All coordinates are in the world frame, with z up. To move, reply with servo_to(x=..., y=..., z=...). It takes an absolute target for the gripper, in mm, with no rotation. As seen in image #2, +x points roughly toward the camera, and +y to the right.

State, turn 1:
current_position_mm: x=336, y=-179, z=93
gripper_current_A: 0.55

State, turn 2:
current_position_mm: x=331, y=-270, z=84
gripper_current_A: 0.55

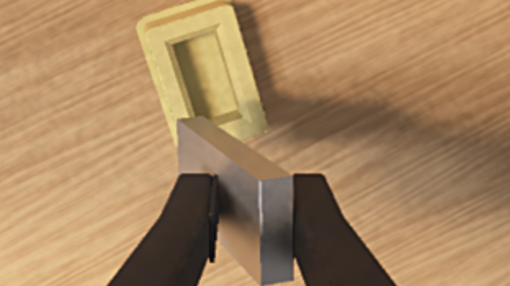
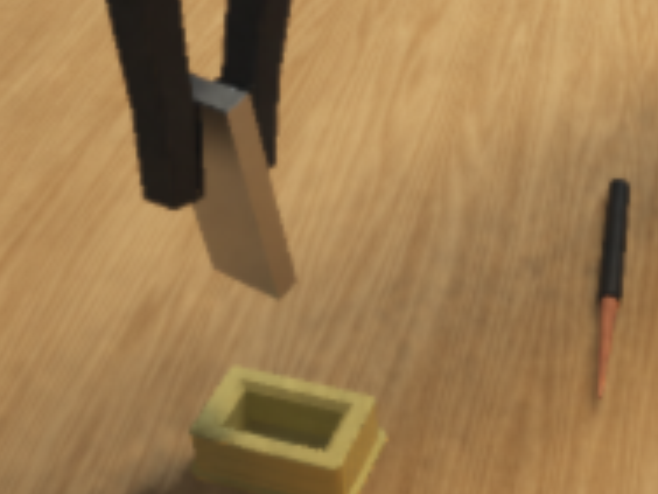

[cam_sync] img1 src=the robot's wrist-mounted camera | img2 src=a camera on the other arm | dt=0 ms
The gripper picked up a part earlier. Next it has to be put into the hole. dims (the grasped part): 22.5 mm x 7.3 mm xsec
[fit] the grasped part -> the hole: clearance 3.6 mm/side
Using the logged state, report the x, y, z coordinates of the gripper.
x=331, y=-270, z=84
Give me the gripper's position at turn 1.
x=336, y=-179, z=93
